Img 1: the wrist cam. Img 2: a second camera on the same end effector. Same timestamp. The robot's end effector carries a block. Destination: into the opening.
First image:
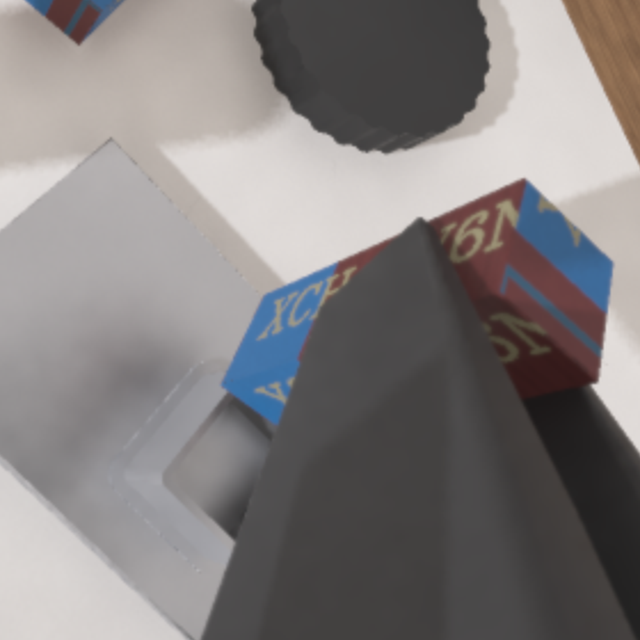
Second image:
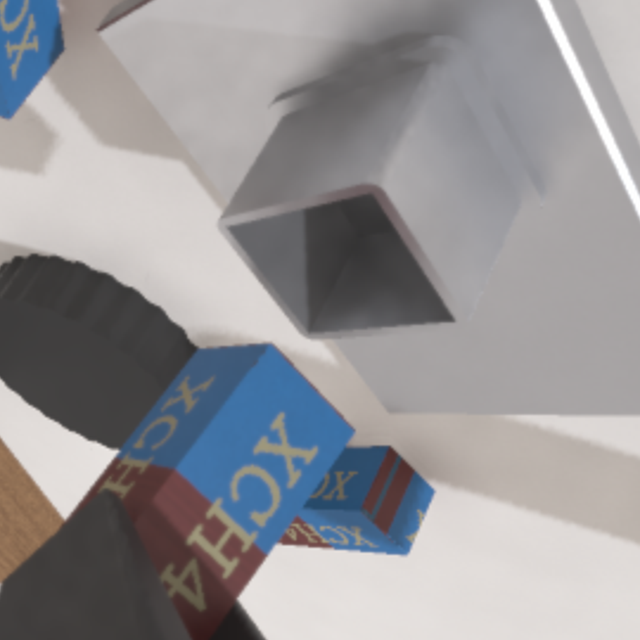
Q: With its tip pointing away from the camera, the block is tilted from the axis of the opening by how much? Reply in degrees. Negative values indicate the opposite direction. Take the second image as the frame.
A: -7
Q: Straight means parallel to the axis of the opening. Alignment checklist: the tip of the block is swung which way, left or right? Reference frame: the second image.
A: right
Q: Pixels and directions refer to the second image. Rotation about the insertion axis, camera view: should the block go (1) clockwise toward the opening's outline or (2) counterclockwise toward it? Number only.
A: 1
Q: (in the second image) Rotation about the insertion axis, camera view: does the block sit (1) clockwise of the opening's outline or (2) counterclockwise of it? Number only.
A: 2
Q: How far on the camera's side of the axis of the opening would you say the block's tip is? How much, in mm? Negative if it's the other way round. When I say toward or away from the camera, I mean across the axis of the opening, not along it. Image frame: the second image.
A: -13.8
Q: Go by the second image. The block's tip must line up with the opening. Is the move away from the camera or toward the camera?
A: toward
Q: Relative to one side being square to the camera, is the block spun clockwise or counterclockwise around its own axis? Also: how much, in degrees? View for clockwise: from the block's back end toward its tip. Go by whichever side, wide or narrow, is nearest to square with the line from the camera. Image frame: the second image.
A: clockwise, 28 degrees
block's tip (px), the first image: (281, 368)
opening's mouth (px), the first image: (255, 466)
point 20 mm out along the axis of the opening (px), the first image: (321, 471)
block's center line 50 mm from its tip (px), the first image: (550, 279)
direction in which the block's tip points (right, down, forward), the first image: [-0.62, 0.38, 0.68]
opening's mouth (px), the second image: (336, 272)
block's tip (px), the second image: (274, 386)
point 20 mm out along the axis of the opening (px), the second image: (261, 412)
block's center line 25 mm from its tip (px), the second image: (155, 546)
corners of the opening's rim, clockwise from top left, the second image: (225, 226), (372, 192), (456, 321), (308, 333)
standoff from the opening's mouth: 8.8 mm
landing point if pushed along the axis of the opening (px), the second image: (303, 332)
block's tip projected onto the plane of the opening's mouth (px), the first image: (256, 372)
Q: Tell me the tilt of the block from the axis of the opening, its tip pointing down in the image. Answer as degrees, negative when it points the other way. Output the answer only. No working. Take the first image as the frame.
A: 6
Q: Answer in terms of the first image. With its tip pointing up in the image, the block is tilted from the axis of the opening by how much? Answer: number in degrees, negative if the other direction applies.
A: -6
